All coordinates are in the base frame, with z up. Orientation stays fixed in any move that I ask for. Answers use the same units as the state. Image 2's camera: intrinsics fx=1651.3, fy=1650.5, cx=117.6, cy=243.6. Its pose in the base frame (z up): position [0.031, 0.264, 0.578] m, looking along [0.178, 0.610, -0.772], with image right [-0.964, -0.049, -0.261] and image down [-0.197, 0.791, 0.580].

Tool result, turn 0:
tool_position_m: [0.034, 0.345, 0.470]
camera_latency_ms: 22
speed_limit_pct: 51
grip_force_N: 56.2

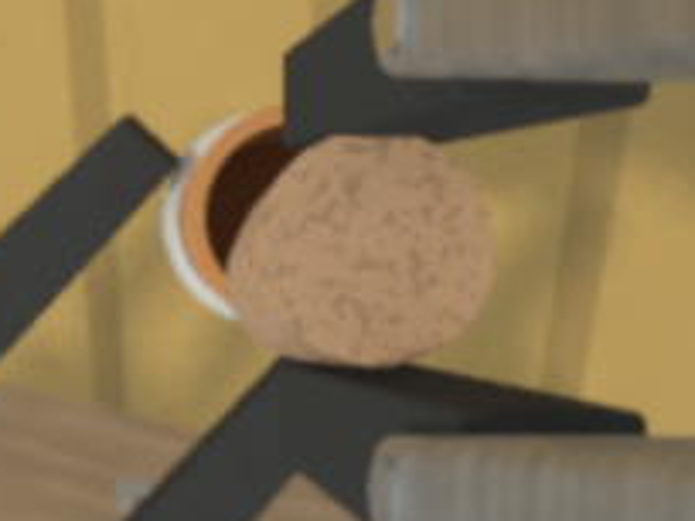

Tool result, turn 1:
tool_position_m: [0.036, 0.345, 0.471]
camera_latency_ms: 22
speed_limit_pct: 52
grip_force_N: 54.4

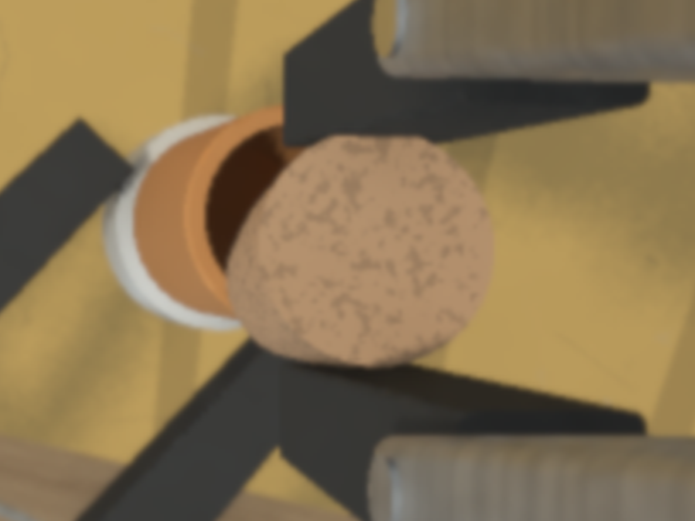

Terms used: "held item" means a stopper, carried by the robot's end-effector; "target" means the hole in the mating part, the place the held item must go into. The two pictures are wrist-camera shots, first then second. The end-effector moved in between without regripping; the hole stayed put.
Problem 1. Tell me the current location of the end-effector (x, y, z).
[0.036, 0.345, 0.471]

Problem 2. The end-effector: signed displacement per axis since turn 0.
[0.002, 0.000, 0.001]

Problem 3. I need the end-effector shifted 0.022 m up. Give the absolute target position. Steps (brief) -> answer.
Now at [0.036, 0.345, 0.471]
Move by [0.000, 0.000, 0.022]
x: 0.036 + 0.000 = 0.036
y: 0.345 + 0.000 = 0.345
z: 0.471 + 0.022 = 0.493
Answer: [0.036, 0.345, 0.493]

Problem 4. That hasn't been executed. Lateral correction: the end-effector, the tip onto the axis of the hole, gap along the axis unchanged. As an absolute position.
[0.037, 0.340, 0.468]
